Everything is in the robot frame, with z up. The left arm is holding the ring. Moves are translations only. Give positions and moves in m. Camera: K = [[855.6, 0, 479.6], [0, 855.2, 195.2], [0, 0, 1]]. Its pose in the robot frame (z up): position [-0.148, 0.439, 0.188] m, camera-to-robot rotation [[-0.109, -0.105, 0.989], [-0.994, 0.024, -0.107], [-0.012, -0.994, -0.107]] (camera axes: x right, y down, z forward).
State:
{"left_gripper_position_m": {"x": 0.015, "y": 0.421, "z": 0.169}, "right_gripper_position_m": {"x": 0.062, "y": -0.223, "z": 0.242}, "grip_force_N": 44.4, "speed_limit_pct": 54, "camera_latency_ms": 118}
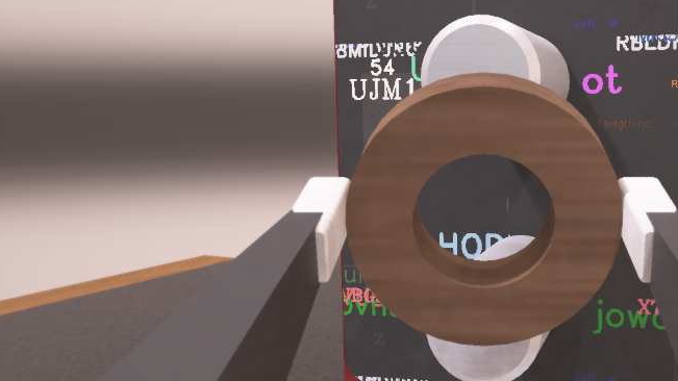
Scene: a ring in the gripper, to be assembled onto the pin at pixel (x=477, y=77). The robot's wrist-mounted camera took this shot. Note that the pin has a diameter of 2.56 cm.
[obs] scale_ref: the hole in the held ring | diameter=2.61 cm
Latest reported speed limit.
54%

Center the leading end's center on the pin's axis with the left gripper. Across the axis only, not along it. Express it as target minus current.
{"x": 0.001, "y": 0.003, "z": 0.024}
